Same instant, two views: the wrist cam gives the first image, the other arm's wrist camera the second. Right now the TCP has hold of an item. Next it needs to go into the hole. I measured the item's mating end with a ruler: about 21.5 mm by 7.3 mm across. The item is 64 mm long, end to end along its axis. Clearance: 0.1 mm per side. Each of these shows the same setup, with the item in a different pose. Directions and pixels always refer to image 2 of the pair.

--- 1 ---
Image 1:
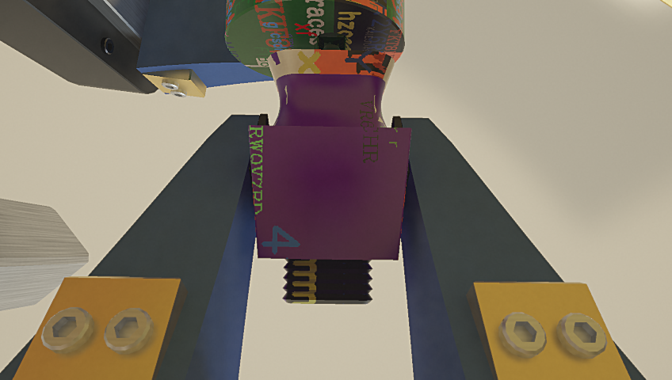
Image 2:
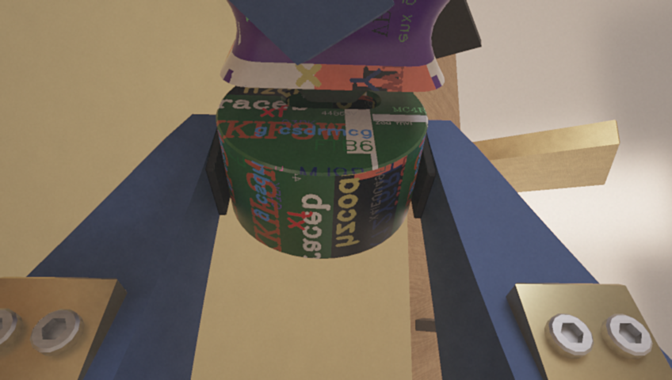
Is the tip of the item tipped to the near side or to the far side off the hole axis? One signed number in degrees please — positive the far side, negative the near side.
0
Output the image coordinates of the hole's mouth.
[331, 98]
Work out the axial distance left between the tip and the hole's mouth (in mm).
0.1

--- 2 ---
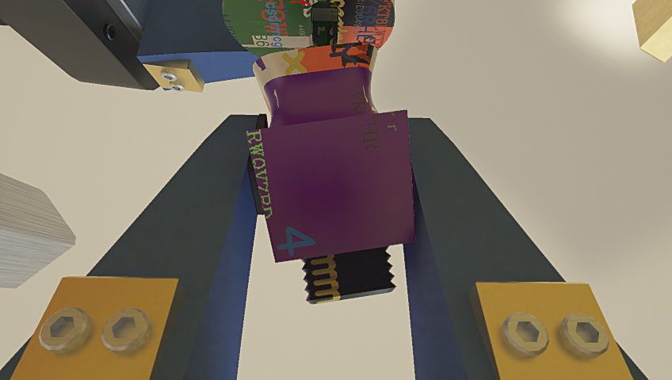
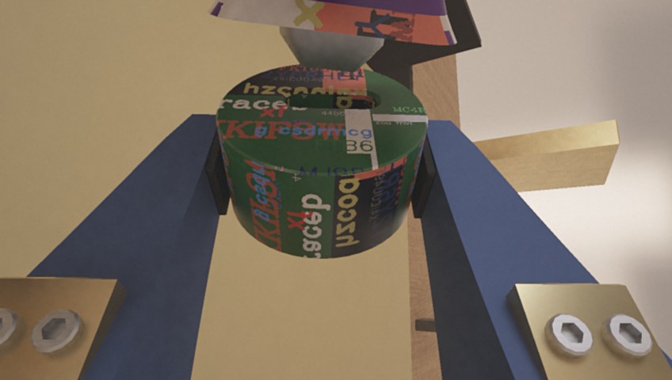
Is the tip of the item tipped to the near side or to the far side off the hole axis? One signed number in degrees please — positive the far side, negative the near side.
-9
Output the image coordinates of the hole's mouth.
[331, 98]
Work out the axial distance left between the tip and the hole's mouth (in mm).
9.3

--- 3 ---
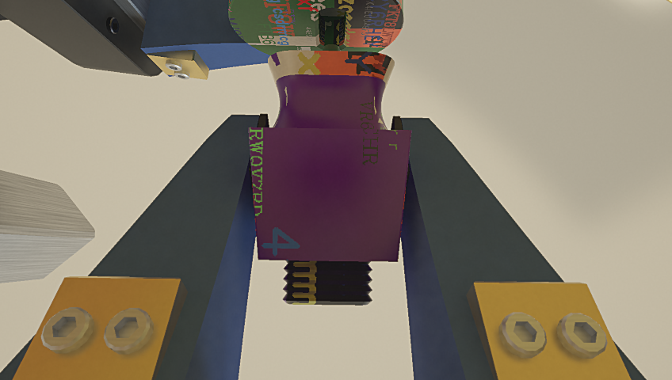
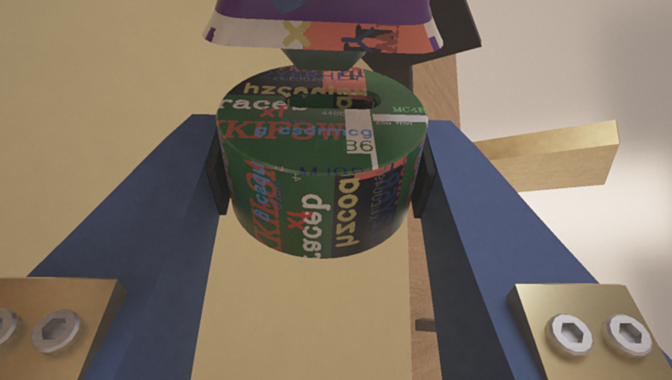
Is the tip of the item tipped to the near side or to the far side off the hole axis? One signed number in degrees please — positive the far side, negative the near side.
0
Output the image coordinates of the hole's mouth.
[331, 98]
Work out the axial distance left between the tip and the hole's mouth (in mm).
7.9
